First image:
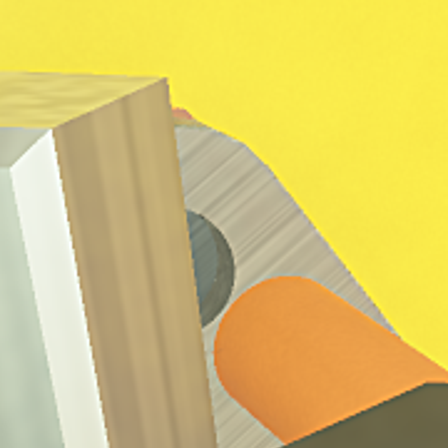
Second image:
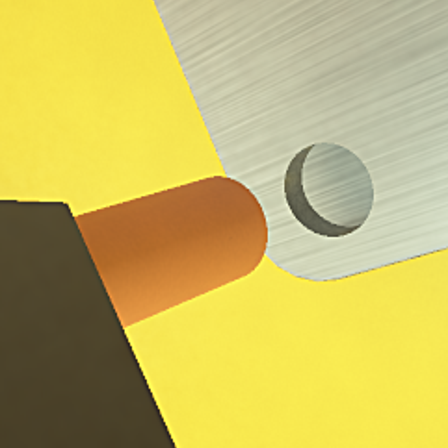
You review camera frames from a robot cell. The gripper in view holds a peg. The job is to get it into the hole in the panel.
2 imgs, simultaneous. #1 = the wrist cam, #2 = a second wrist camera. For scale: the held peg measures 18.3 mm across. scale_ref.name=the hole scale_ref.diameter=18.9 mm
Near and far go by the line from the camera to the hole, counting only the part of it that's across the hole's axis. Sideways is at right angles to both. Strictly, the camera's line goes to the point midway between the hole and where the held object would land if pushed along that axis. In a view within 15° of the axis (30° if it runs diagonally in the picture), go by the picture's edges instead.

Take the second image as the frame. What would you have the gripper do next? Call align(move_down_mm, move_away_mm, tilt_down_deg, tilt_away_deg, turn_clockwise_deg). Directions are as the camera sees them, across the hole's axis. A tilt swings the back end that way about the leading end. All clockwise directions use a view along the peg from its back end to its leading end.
align(3.1, -1.7, 5, 0, 0)
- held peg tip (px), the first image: (283, 345)
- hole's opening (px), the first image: (170, 273)
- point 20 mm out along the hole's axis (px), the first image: (219, 312)
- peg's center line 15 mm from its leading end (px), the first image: (339, 389)
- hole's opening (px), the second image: (327, 190)
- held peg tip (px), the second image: (222, 228)
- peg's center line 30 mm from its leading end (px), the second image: (107, 269)
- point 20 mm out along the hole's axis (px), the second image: (276, 219)
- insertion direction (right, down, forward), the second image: [0.63, -0.35, 0.69]
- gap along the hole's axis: 33.0 mm
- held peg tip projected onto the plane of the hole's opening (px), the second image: (313, 180)
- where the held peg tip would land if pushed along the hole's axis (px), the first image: (194, 278)
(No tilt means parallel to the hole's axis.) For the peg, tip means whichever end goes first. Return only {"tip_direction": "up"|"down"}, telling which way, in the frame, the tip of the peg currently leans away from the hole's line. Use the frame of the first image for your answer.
{"tip_direction": "up"}
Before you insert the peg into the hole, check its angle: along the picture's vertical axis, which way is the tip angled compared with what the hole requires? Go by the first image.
Up
